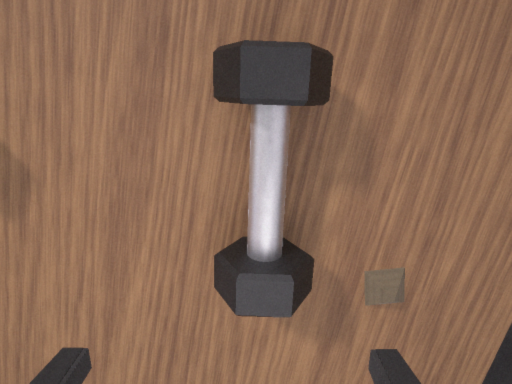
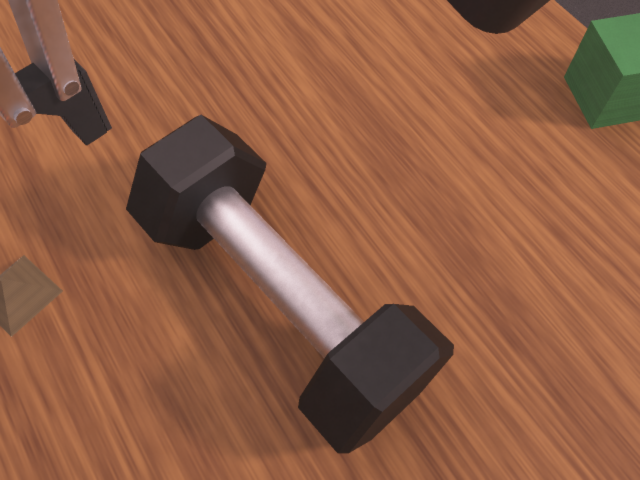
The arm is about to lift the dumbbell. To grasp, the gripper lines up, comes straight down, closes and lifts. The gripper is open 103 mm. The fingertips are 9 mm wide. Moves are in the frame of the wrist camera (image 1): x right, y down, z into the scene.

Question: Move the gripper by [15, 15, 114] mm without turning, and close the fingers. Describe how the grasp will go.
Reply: A finger catches its edge, and pushes it aside.

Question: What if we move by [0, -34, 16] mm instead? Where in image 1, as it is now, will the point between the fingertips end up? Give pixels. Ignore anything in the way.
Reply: [232, 257]

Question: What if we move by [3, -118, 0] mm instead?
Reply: [238, 38]
